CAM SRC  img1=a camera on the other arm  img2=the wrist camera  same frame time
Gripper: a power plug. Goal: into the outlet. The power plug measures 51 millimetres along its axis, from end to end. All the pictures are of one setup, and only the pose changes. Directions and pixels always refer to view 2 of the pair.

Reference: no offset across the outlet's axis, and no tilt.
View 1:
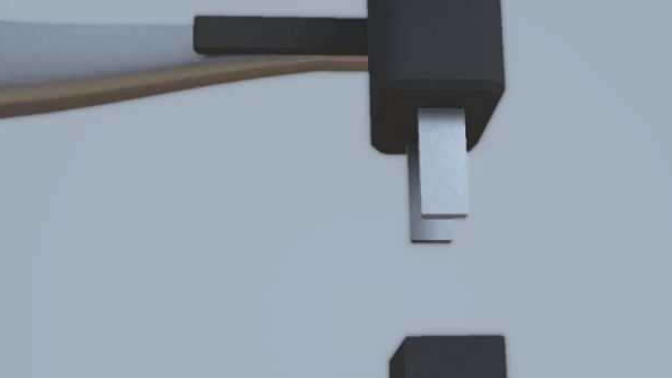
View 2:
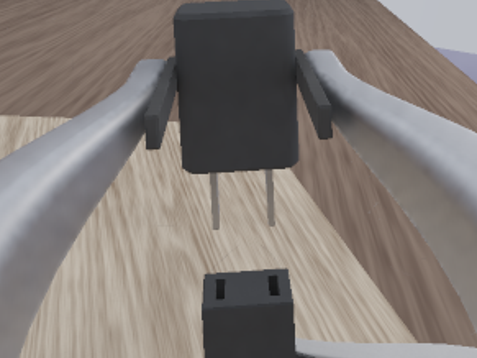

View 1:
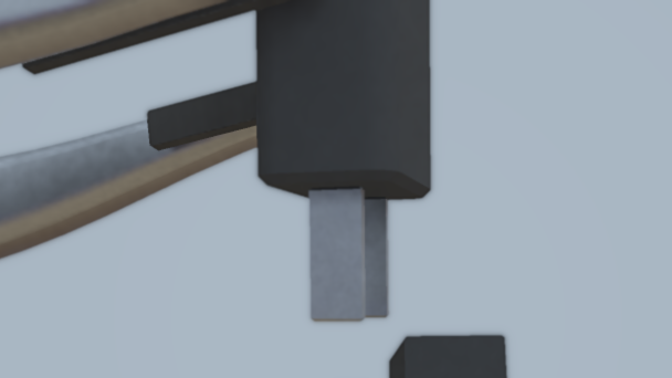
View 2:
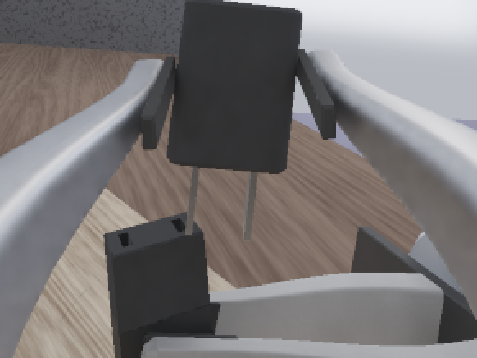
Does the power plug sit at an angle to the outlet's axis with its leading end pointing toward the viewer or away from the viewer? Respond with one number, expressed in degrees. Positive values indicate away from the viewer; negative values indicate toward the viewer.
-2.9
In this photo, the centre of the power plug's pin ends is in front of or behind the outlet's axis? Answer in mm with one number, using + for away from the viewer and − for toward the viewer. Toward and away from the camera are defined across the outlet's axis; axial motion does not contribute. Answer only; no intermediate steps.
-10
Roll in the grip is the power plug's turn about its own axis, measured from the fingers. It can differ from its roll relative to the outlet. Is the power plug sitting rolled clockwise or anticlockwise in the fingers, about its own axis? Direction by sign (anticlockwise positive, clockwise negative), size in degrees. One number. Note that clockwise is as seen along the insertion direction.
2.4
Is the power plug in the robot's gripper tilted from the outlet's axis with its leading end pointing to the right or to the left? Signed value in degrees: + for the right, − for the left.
-12.2
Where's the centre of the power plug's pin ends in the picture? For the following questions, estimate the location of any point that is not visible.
[217, 233]
